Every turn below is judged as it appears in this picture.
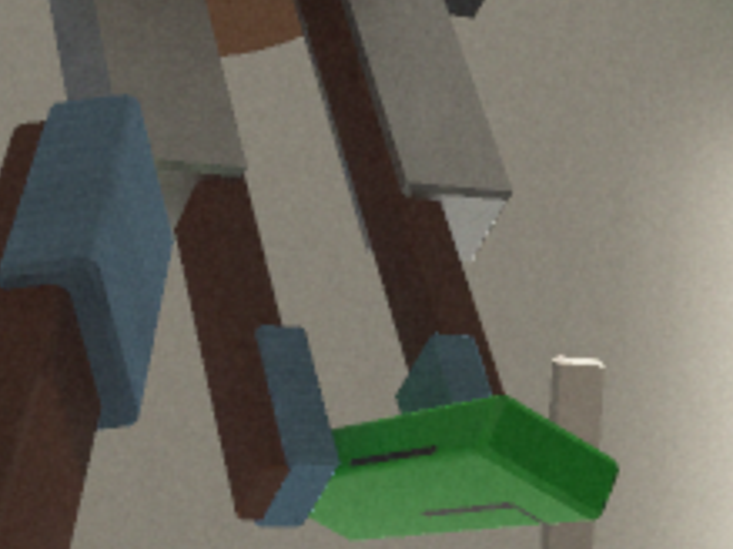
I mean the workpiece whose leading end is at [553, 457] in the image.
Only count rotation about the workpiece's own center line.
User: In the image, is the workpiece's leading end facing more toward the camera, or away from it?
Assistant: toward
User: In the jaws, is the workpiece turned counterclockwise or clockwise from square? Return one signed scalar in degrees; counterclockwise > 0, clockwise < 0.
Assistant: -26
